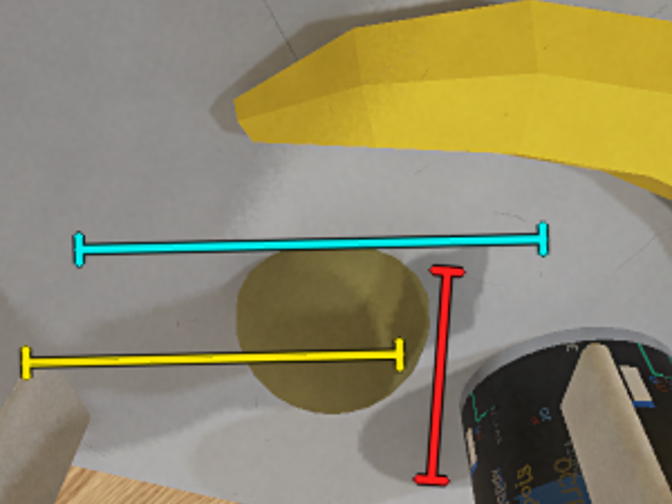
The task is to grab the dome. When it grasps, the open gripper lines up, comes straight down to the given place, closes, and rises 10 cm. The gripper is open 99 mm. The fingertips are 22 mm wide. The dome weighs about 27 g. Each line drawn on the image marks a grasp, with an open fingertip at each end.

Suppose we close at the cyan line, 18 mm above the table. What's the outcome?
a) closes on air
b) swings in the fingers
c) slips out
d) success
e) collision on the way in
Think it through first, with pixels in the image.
Open fingertips: [79, 249] and [543, 239]
Way in: clear.
Between the pads: nothing. They close 10 mm to the side of it.
Answer: a
